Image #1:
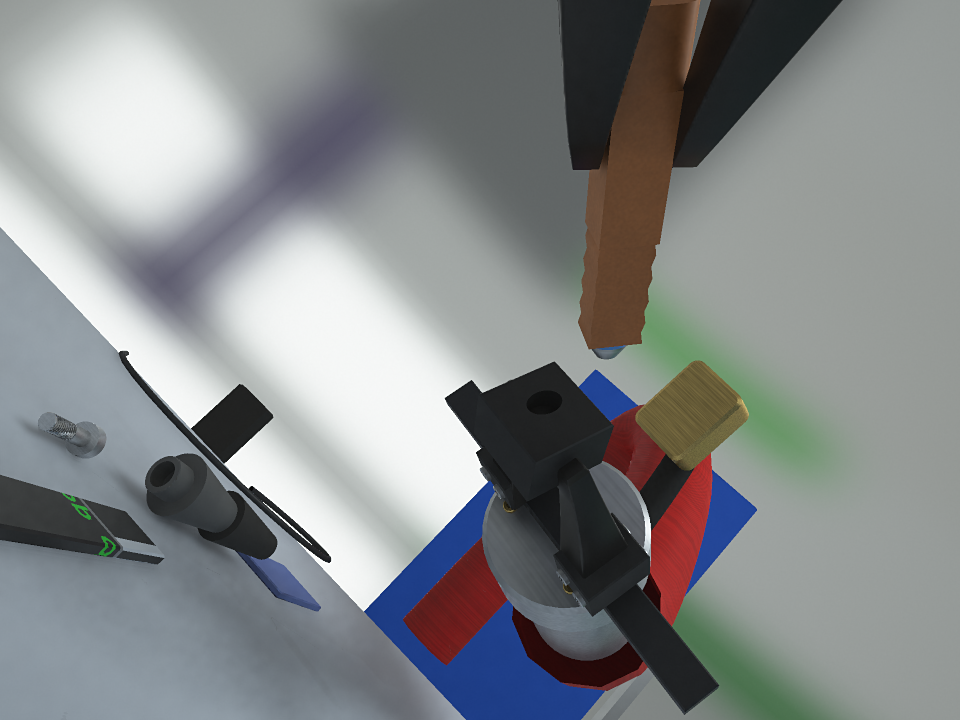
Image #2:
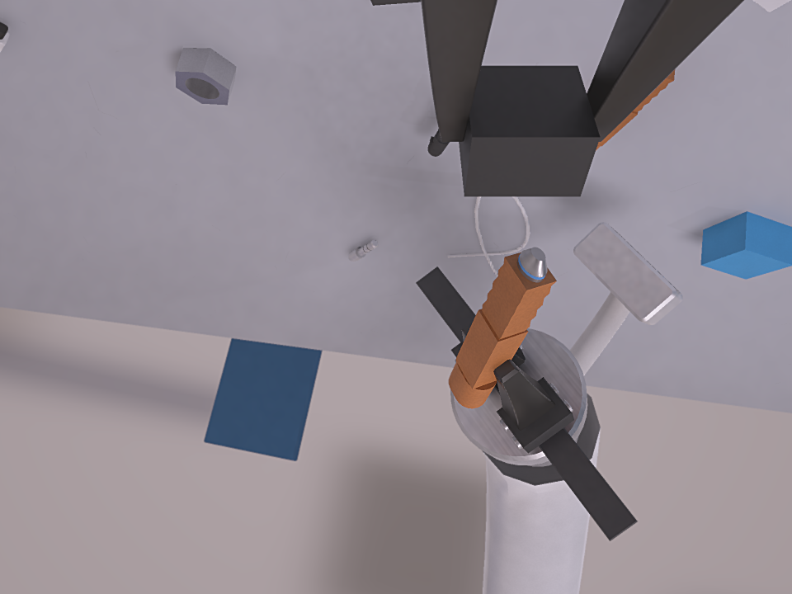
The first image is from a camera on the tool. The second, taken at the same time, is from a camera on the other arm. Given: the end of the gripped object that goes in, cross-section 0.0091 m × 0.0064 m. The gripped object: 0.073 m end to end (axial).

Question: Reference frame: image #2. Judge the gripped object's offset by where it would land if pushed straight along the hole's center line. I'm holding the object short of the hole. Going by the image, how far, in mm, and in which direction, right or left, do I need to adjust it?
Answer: 12 mm, left
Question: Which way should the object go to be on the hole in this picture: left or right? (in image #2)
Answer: left
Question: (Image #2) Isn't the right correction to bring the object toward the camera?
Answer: No
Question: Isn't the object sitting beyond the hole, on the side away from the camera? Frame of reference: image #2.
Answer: No
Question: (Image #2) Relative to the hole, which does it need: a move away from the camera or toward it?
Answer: away
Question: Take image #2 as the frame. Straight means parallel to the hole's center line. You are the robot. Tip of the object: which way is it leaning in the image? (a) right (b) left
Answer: a
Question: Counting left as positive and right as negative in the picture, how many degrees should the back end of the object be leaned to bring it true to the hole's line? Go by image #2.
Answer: -8.3°
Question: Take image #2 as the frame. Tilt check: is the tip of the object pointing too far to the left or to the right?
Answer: right
